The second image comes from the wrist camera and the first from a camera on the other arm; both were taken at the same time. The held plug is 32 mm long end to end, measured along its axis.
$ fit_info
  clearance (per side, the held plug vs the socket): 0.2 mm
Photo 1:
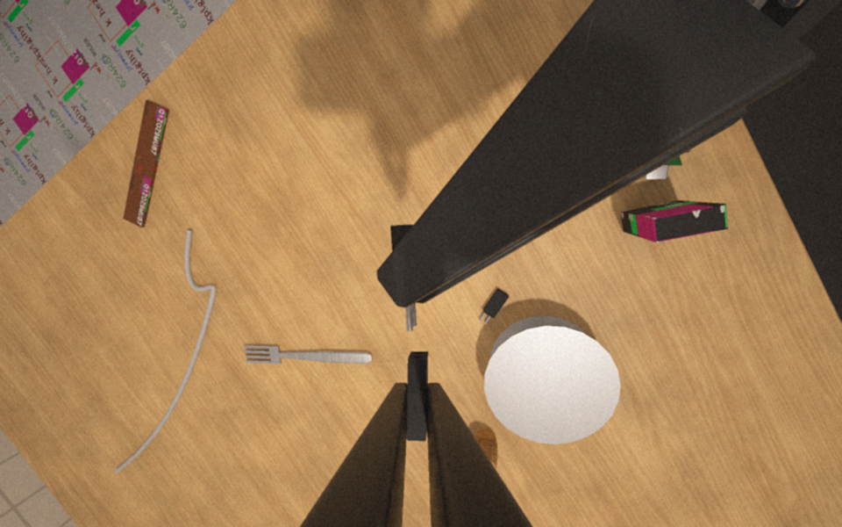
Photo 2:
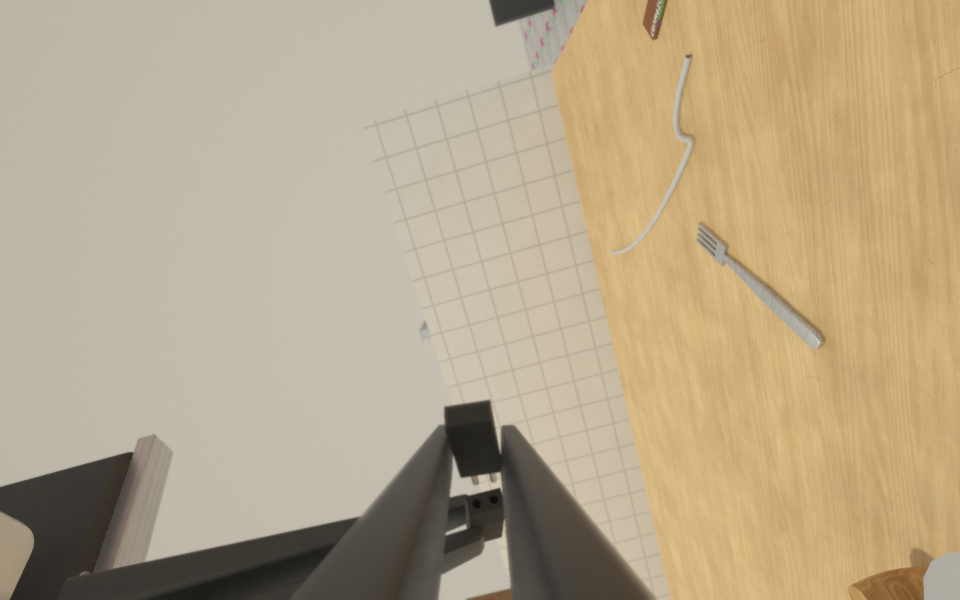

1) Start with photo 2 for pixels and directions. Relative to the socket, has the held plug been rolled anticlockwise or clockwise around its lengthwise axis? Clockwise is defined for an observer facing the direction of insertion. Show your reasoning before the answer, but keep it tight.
Across its tip, its midline runs from (472,482) to (496,479)
Matched to the socket, that would run from (472,484) to (496,477)
So it's rolled about 9° clockwise
Final answer: Clockwise
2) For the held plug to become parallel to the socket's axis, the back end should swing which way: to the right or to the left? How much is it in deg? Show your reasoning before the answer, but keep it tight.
Tip at (484,480)
30 mm back along its center line: (469,418)
If it were straight, that would be at (487,420)
The difference has a component of 18.2 px to the left
At about 4.28 px/mm, that's 18.2 / 4.28 = 4.3 mm
Its back end leans asin(4.3 / 30) = 8° that way, so its tip points to the right
Final answer: 8 degrees right
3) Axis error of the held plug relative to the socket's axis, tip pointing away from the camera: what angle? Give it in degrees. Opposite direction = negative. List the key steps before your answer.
Tip at (484,480)
30 mm back along its center line: (469,418)
If it were straight, that would be at (487,420)
The difference has a component of 2.3 px further from the camera
At about 3.75 px/mm, that's 2.3 / 3.75 = 0.6 mm
Its back end leans asin(0.6 / 30) = 1° that way, so its tip points nearer to the camera
Final answer: -1
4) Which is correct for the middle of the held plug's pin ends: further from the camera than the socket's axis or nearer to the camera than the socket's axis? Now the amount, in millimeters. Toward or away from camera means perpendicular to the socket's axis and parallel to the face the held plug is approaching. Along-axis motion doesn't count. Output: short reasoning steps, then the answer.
Photo 2: tip at (484,480), socket at (485,501)
Photo 1: tip at (411,327), socket at (418,354)
Let g be the gap along the axis, d the offset away from photo 2's camera, and s the offset to the right in photo 2
s ≈ -0.5 mm
In photo 2 it looks 5.1 mm out along the axis: 0.39 g + 0.92 d = 5.1
In photo 1 it looks 8.2 mm out along the axis: 0.98 g + 0.08 d + 0.2 s = 8.2
Solving: g = 8.3 mm, d = 2.0 mm
Final answer: 2.0 mm further
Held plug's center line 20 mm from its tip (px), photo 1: (407,264)
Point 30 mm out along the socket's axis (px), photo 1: (419,258)
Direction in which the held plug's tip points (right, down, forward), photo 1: [0.06, 0.99, 0.09]
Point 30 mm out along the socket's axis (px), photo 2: (487,447)
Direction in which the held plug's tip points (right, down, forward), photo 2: [0.13, 0.77, 0.62]
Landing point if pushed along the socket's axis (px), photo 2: (484,493)
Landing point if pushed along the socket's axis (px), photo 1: (411,354)
